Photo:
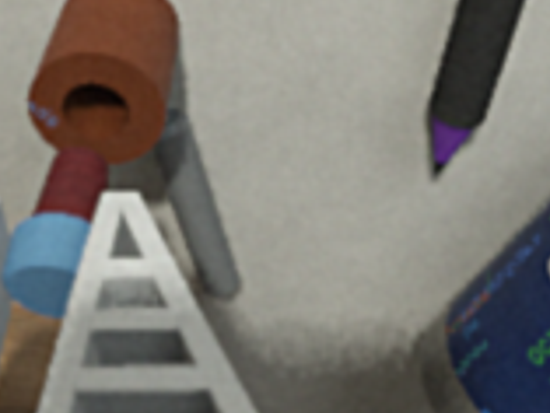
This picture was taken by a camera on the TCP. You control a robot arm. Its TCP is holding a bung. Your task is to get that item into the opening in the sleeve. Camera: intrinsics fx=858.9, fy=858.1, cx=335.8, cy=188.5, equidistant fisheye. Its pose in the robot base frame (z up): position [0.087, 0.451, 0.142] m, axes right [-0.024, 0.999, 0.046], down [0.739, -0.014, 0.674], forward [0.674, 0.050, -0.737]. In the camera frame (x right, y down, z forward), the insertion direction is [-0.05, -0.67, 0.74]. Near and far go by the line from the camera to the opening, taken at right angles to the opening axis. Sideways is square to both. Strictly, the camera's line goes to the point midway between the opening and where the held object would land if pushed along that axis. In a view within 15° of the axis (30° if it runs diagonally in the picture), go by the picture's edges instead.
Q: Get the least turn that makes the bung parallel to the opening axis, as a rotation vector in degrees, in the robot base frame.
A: [-1, -7, 0]
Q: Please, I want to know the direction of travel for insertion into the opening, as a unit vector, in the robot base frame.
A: [0.00, 0.00, -1.00]
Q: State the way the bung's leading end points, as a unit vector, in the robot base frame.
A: [-0.13, 0.02, -0.99]
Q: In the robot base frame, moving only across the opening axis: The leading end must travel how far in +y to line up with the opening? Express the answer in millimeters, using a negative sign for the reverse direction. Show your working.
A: Move right ≈ -0.1 mm, along [0.36, 0.93, 0.00]
Move away from the camera ≈ -0.4 mm, along [0.93, -0.36, 0.00]
y: -0.1 × 0.93 + -0.4 × -0.36 = 0.1 mm
=> 0.1
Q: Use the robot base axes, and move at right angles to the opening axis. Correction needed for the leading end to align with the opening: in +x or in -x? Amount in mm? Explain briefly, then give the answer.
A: Move right ≈ -0.1 mm, along [0.36, 0.93, 0.00]
Move away from the camera ≈ -0.4 mm, along [0.93, -0.36, 0.00]
x: -0.1 × 0.36 + -0.4 × 0.93 = -0.4 mm
=> 0.4 mm -x
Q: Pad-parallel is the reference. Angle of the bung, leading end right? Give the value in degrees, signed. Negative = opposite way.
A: 3
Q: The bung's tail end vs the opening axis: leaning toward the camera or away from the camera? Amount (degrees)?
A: 7° away
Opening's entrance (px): (95, 111)
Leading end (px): (80, 167)
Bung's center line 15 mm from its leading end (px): (63, 242)
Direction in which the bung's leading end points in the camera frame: [-0.02, -0.76, 0.65]
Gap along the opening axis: 14.1 mm
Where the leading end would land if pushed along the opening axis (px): (95, 113)
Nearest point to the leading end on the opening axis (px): (80, 165)
